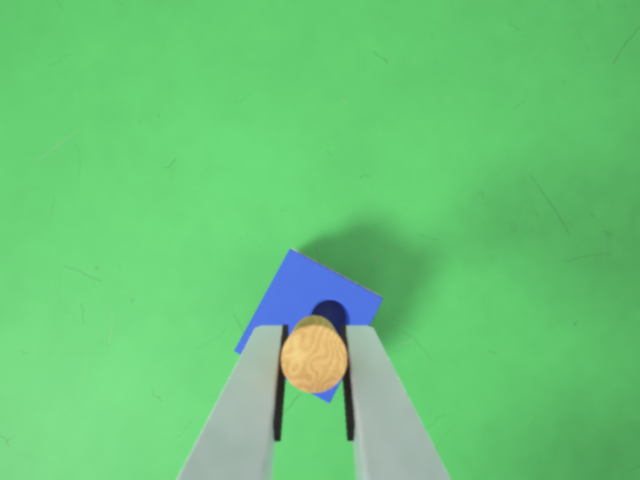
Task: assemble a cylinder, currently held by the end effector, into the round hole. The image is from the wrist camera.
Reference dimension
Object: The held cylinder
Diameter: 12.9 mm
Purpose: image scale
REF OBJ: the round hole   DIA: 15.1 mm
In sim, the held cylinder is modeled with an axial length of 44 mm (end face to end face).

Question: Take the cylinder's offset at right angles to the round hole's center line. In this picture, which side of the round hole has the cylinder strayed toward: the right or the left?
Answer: It has strayed toward the left.

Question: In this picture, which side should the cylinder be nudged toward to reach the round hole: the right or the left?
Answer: It should be nudged toward the right.

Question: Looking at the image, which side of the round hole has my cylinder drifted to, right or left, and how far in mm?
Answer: Left, 6 mm

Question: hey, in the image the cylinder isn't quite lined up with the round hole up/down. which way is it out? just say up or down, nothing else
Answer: down

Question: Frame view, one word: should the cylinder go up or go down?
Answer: up

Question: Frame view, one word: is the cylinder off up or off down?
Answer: down
